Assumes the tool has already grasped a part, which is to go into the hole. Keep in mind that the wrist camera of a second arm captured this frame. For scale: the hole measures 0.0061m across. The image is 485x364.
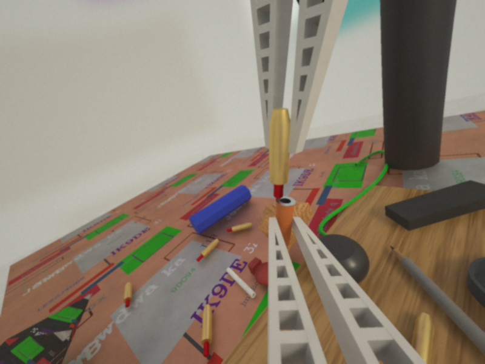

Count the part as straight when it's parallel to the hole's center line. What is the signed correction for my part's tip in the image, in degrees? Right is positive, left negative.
-2°
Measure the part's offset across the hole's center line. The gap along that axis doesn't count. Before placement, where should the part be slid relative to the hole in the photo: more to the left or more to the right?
It should be slid more to the right.
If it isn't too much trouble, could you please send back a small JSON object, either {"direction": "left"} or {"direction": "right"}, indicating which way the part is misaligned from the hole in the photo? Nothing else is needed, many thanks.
{"direction": "left"}
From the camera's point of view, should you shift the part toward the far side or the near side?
The near side
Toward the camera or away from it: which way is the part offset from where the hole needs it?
Away
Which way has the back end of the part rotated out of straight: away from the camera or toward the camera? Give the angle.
Toward the camera, 6°
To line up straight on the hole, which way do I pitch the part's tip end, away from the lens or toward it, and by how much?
Toward the lens, 6°
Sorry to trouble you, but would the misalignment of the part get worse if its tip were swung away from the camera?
Yes
